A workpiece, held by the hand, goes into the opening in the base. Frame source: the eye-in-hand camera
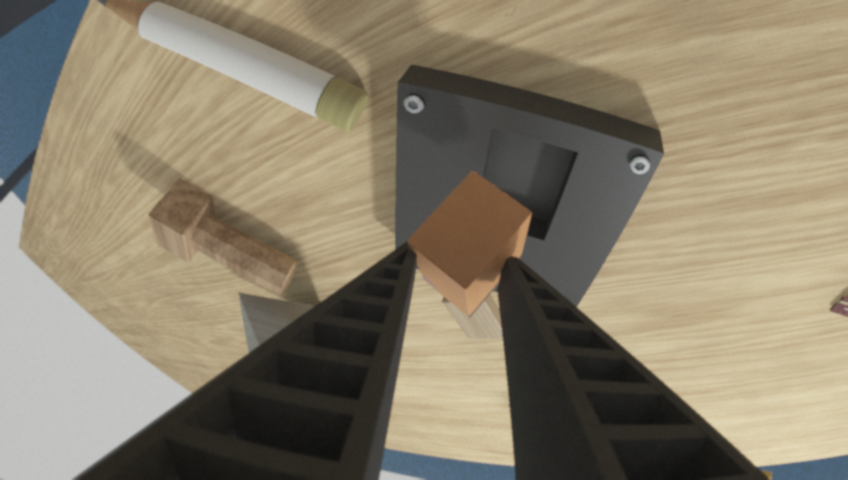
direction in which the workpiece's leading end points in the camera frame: [0.66, -0.72, 0.19]
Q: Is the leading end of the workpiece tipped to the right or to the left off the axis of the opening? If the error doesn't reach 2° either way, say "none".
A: right
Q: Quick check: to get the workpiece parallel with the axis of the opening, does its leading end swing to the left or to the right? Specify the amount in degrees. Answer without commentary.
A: 24° left
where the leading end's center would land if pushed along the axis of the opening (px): x=514, y=165
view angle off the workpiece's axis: 70°
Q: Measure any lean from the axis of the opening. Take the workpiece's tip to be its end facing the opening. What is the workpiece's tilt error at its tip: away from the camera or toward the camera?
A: The tip is off by 22° toward the camera.
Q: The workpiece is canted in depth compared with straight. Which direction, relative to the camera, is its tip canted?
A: Toward the camera
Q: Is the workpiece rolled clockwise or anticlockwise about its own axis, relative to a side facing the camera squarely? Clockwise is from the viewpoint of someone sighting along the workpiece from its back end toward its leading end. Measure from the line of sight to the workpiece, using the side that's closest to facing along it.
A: anticlockwise
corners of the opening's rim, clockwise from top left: x=491, y=128, x=578, y=152, x=544, y=240, x=473, y=220
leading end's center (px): x=499, y=217
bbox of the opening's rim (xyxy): [473, 128, 578, 240]
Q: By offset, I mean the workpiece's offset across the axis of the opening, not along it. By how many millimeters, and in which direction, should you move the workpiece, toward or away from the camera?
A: 8.8 mm away from the camera
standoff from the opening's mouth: 22.6 mm
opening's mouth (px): x=521, y=189
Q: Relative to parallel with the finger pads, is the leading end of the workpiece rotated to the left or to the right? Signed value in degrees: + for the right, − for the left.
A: +34
